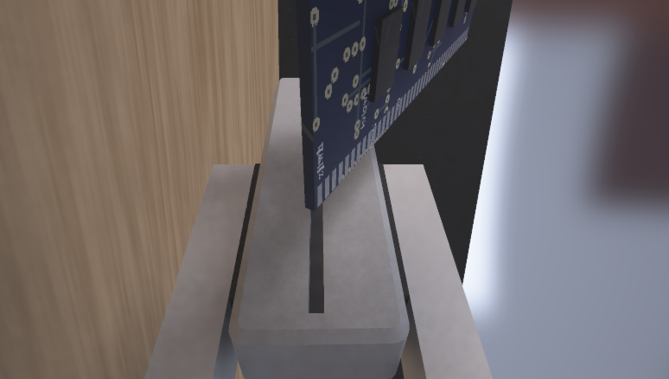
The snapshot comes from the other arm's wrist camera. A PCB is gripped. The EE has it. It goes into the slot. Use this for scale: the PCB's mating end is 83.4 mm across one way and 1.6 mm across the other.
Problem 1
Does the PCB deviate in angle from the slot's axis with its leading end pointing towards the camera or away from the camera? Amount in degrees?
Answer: 1° towards

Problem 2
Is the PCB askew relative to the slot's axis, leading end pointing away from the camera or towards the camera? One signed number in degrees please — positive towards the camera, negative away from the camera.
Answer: 1

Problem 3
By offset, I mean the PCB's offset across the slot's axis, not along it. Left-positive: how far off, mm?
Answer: -21 mm

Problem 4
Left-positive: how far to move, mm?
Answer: 21 mm

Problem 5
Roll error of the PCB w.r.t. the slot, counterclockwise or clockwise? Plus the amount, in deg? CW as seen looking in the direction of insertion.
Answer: 31° clockwise

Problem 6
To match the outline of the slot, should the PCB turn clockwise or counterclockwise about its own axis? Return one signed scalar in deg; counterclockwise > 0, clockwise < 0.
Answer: 31

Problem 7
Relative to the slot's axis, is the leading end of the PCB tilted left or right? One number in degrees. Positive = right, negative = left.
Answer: 0
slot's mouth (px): (316, 160)
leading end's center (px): (413, 96)
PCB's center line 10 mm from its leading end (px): (421, 47)
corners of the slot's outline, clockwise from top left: (313, 85), (321, 86), (324, 307), (308, 308)
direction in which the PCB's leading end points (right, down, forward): [-0.01, 0.75, 0.66]
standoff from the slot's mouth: 17 mm
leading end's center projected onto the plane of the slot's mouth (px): (401, 162)
